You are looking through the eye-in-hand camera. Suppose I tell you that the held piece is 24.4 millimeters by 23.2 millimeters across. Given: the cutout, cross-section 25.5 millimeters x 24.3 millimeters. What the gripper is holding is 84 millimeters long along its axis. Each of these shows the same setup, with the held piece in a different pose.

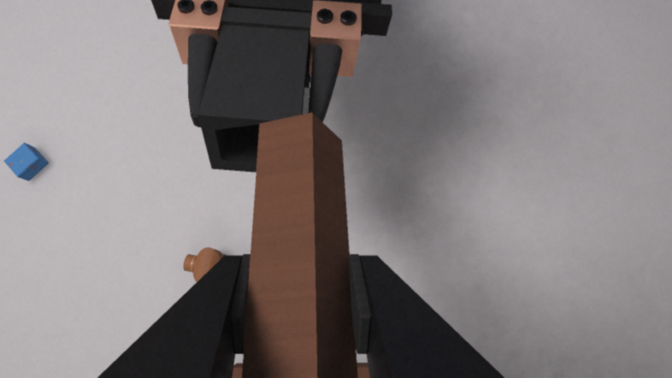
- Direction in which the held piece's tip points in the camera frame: [0.00, -0.83, 0.56]

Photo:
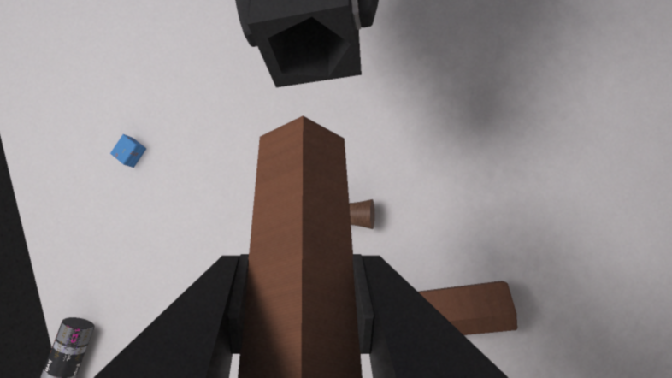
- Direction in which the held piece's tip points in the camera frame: [0.01, -0.78, 0.62]

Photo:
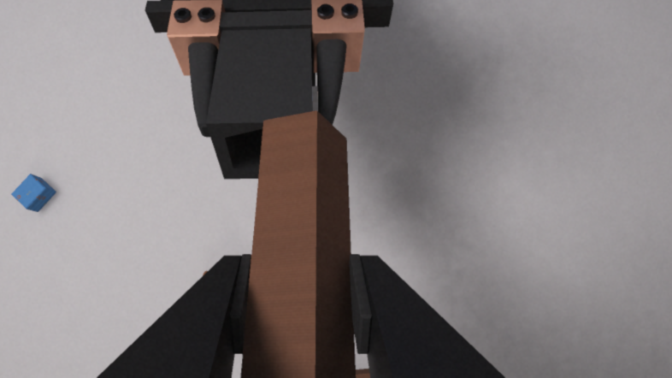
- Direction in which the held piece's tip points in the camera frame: [0.03, -0.85, 0.53]

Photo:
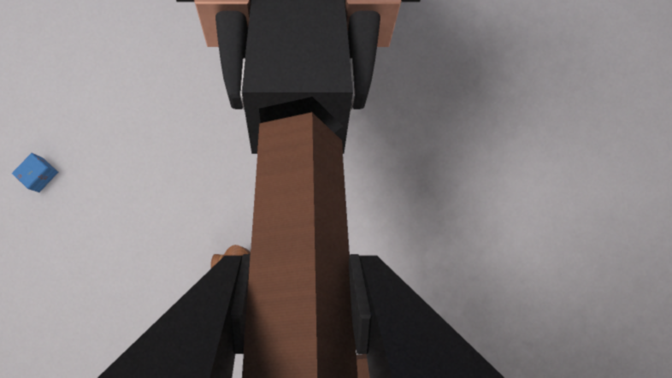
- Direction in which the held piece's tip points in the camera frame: [0.00, -0.83, 0.56]

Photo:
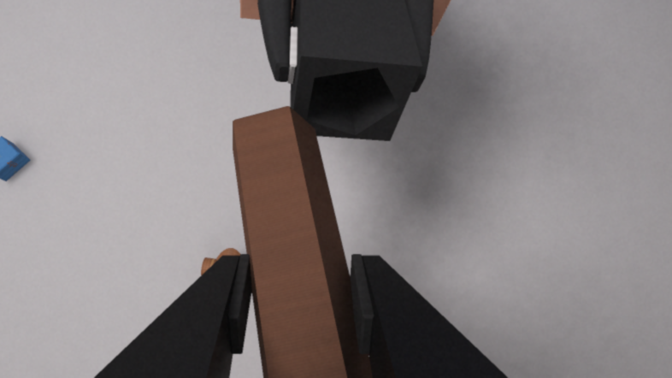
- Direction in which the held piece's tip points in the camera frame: [-0.19, -0.88, 0.44]

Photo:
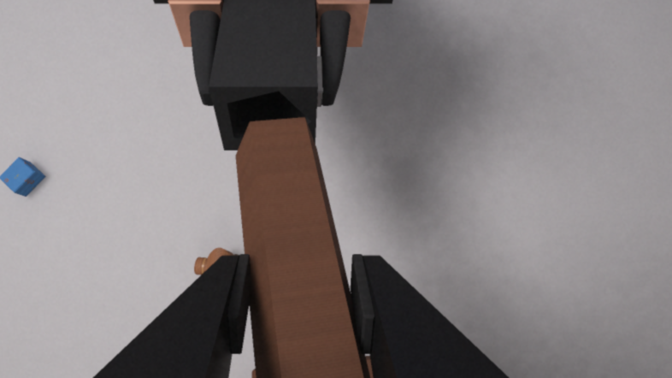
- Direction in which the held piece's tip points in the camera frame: [-0.16, -0.80, 0.57]

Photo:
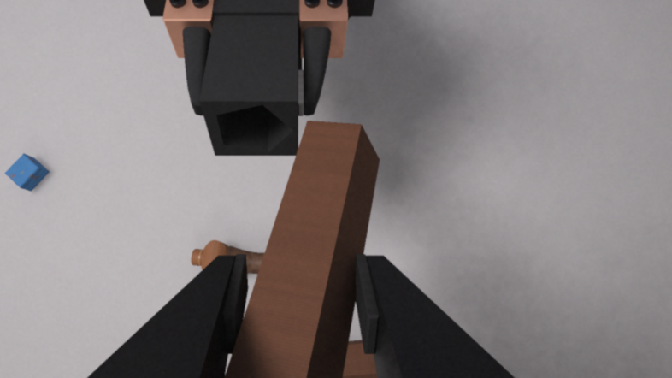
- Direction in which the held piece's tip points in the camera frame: [0.24, -0.78, 0.58]
